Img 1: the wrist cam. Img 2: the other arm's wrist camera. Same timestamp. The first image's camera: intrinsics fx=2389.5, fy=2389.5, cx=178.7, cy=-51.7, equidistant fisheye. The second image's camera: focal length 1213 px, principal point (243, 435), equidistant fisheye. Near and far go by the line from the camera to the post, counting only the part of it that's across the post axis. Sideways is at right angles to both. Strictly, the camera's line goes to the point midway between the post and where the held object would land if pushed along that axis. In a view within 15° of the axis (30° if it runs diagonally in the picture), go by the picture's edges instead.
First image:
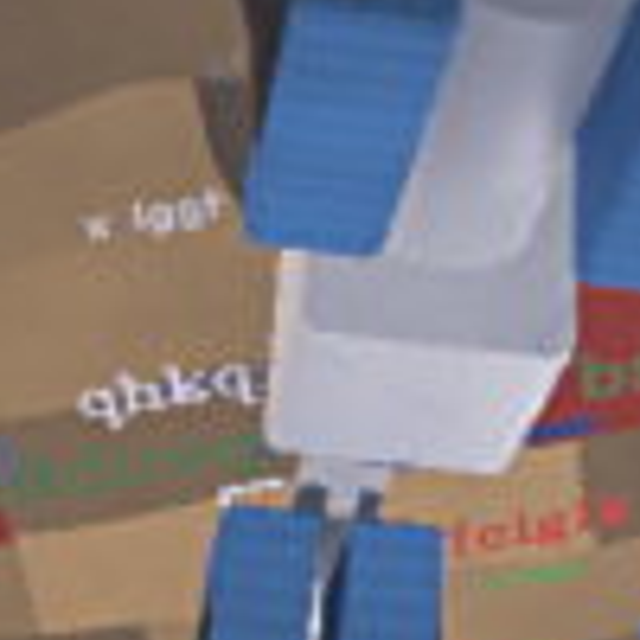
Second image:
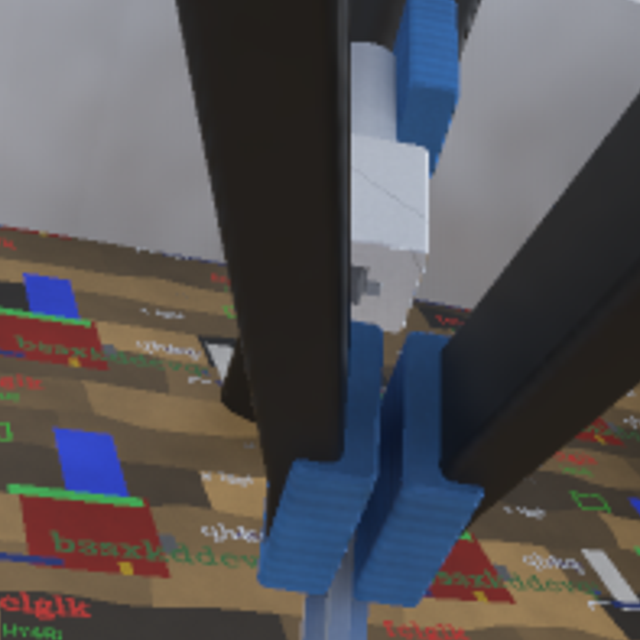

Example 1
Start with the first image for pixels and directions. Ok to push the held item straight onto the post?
Yes. It's lined up and straight, so slide it straight on.
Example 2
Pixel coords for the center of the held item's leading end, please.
(393, 350)
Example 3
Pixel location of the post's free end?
(344, 474)
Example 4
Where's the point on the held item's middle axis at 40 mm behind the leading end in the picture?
(513, 45)
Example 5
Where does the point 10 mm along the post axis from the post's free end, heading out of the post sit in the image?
(363, 425)
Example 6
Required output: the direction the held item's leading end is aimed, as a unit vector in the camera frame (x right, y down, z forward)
[-0.08, 0.54, 0.84]
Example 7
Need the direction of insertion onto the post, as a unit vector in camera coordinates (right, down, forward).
[-0.07, 0.54, 0.84]
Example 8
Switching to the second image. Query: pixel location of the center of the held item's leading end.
(353, 285)
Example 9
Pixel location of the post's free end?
(345, 440)
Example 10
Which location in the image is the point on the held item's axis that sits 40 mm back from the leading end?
(363, 88)
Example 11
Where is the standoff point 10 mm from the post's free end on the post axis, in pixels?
(349, 371)
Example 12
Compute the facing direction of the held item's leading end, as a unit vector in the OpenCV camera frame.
[-0.10, 0.81, -0.57]
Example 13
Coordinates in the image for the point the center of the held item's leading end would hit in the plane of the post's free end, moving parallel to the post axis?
(345, 440)
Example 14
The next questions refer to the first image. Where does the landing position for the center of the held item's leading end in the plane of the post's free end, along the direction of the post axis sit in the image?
(344, 474)
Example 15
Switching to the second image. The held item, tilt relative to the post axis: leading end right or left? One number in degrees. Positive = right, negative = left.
0
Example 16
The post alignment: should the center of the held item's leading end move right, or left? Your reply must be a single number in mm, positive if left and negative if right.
0.0
